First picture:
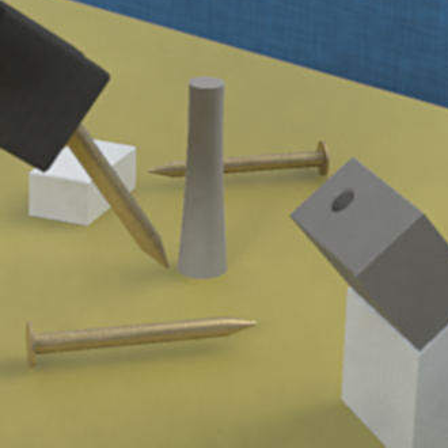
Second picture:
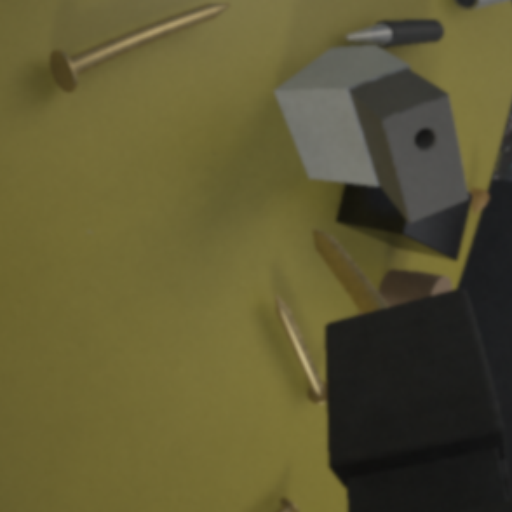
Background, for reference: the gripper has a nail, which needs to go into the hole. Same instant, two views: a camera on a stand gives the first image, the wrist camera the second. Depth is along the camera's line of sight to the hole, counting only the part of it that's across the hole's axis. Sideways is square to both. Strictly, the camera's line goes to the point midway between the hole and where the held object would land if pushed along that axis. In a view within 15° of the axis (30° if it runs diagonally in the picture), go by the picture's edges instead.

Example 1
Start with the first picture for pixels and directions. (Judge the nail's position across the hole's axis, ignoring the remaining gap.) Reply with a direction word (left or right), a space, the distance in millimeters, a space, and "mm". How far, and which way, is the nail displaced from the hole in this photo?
left 42 mm

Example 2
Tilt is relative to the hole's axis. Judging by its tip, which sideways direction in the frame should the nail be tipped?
Right

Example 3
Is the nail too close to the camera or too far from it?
Too close

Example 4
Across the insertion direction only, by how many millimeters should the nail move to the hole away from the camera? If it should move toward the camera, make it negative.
+3 mm

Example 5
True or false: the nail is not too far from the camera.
True
